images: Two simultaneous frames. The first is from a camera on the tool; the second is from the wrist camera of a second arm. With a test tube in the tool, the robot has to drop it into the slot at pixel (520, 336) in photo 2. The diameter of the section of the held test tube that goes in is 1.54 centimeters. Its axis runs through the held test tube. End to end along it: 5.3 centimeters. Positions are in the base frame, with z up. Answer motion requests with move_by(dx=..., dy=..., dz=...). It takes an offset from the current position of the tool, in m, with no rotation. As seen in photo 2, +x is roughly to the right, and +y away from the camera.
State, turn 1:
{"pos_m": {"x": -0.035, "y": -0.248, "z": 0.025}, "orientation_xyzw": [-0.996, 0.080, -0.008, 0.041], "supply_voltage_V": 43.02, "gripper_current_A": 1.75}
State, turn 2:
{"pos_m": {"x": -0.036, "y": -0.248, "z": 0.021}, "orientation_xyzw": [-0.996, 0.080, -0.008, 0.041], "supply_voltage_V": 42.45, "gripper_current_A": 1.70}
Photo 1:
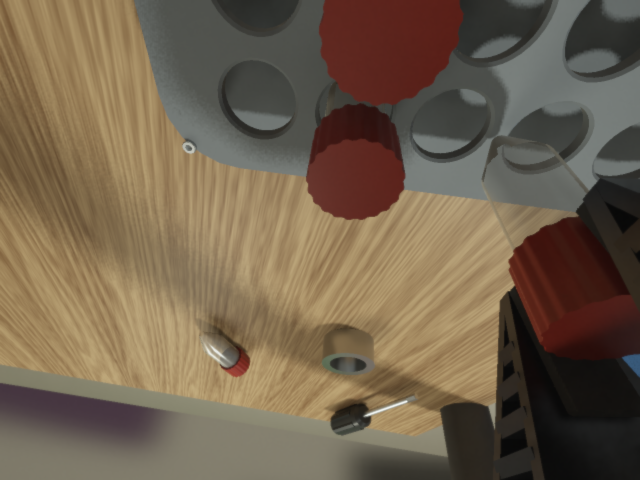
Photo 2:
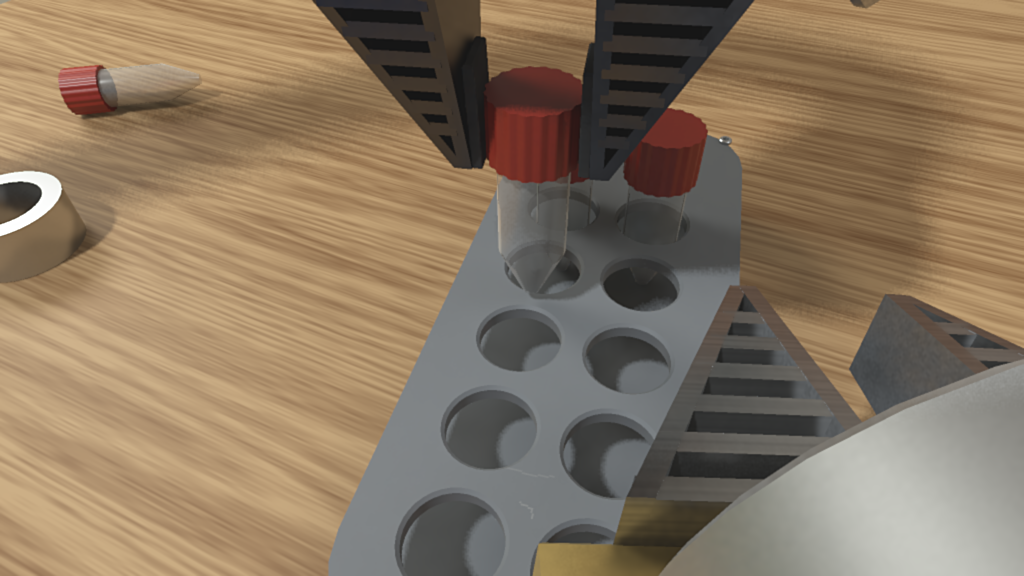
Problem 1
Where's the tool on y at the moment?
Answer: -0.248 m

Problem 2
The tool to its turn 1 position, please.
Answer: move_by(dx=0.001, dy=0.000, dz=0.004)

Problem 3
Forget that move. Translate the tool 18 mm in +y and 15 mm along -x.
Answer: move_by(dx=-0.015, dy=0.018, dz=0.000)

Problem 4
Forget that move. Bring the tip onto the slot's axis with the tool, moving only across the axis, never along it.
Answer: move_by(dx=-0.003, dy=-0.013, dz=0.000)
